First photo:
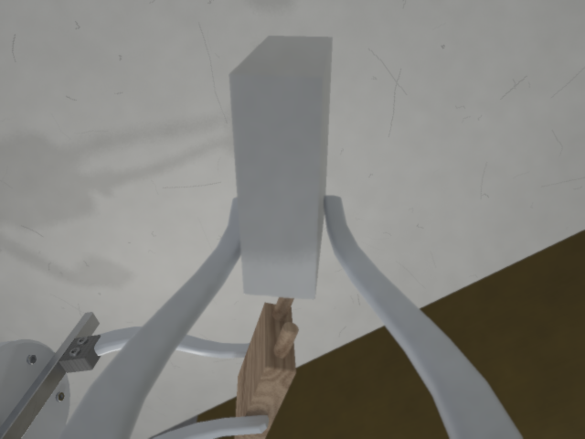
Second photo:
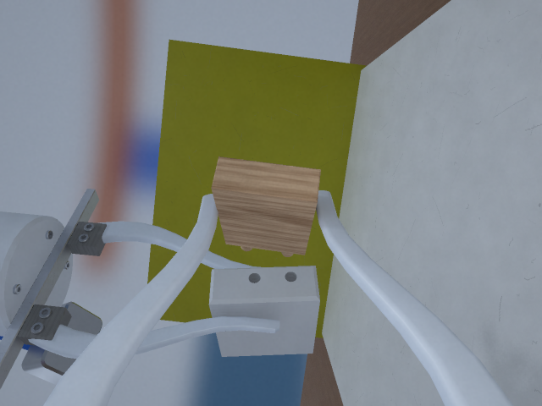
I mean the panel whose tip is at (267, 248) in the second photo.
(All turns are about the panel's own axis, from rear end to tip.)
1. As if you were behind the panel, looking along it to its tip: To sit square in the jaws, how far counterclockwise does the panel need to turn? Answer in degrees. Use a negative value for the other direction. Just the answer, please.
10
